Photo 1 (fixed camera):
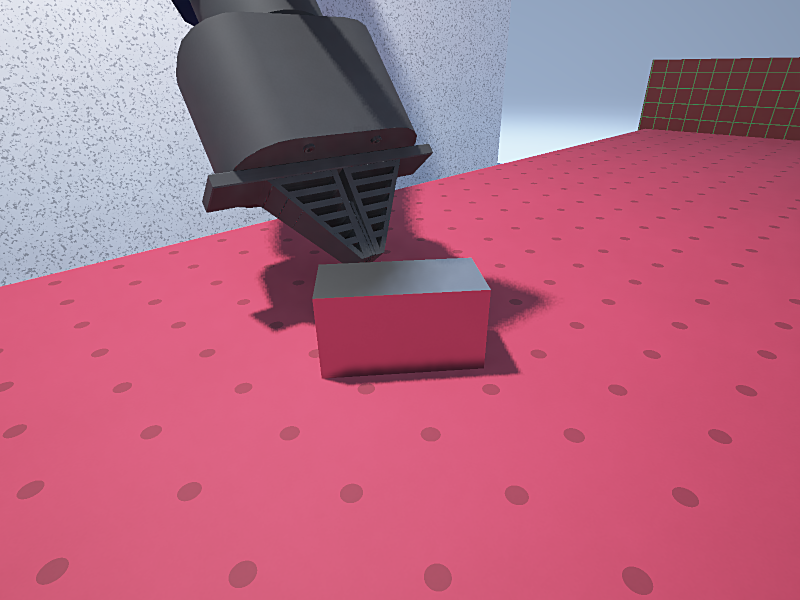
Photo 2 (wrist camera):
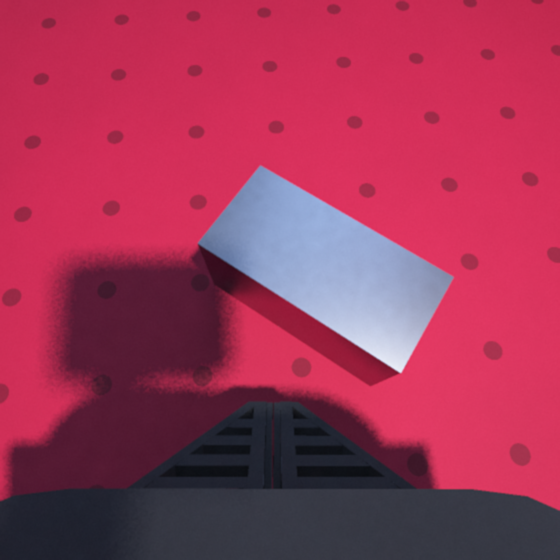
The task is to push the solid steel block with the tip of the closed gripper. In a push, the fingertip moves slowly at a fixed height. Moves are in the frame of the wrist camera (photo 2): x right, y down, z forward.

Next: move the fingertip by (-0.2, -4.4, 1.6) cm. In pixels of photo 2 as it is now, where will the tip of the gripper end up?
(266, 253)

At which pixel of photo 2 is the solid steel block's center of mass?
(318, 281)

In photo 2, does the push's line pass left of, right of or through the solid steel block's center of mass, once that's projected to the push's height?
Left of it

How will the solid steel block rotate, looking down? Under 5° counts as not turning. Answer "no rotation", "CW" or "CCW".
CW
